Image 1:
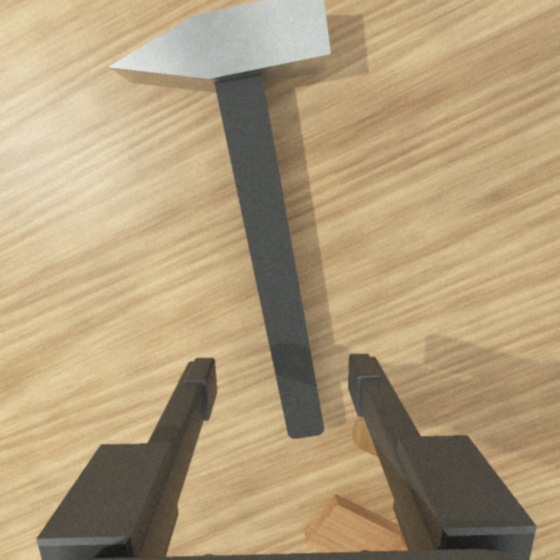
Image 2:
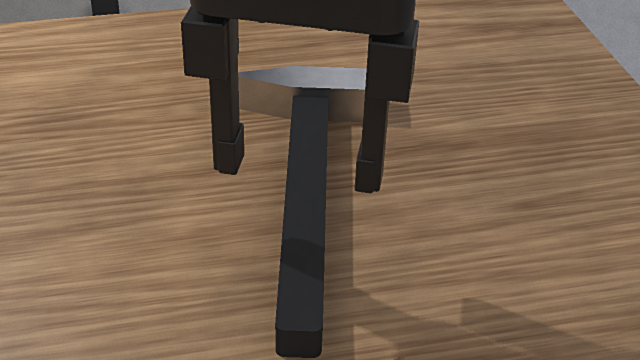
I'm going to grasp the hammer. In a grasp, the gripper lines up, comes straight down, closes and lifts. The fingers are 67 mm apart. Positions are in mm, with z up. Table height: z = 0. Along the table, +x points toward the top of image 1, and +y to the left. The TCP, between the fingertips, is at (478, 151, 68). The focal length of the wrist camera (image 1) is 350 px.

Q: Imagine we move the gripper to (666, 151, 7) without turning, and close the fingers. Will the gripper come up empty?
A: Yes
